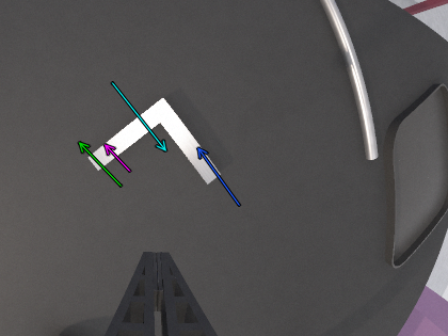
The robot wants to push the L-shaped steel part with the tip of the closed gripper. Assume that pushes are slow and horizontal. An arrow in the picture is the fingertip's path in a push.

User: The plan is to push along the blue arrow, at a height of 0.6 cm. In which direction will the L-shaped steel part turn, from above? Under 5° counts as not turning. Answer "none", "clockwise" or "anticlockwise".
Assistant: anticlockwise
